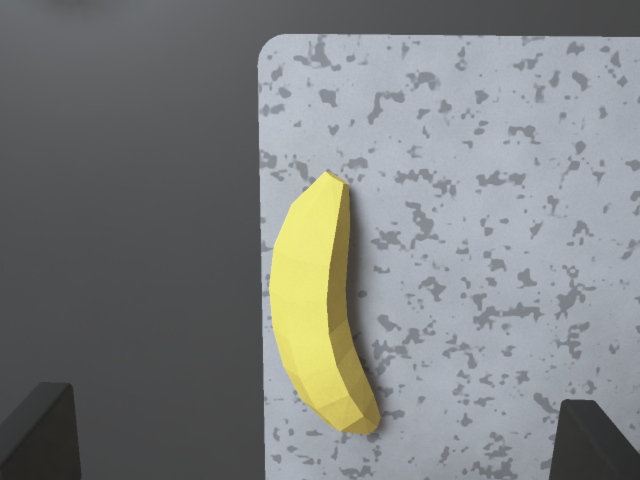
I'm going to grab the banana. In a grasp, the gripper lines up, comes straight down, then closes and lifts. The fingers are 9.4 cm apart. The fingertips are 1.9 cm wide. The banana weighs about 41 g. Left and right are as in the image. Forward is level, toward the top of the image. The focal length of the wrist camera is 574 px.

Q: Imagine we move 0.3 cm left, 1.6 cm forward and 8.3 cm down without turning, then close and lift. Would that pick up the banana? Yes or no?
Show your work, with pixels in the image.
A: Open fingertips: (170, 241) and (454, 250)
Their height above the table: 3.1 cm
Way in: clear.
Between the pads: nothing. They close 0.7 cm short of it.
Answer: No
